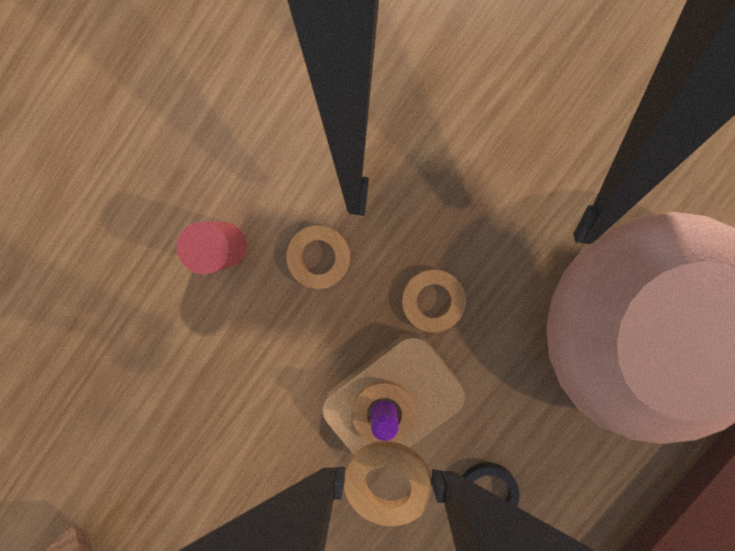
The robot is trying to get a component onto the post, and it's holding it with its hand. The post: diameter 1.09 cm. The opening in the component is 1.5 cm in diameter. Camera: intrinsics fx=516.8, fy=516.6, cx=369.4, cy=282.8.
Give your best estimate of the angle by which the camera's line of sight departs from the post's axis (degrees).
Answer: 23

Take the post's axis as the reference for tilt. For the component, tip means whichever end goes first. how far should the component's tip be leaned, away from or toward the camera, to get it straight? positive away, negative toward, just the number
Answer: +6°

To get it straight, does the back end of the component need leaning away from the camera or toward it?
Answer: Toward the camera

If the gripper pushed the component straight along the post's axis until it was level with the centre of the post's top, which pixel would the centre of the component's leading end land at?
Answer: [387, 430]

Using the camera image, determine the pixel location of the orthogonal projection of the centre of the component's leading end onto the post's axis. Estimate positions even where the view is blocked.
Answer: [385, 479]

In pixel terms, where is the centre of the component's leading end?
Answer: [388, 479]

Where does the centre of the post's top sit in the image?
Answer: [384, 429]

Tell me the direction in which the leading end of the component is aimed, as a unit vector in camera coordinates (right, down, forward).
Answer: [0.15, -0.22, 0.96]

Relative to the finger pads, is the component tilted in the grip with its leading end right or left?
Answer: right

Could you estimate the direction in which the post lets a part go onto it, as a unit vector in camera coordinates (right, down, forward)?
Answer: [0.02, -0.12, 0.99]

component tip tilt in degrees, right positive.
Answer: 8

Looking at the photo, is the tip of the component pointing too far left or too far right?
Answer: It's pointing too far right.

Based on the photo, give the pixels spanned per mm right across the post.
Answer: 2.5

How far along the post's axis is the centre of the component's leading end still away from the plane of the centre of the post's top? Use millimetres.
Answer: 39.6 mm

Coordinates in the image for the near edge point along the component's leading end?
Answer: [387, 440]

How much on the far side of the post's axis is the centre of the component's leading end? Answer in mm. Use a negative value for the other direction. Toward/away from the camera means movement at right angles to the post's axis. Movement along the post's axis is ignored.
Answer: 0.1
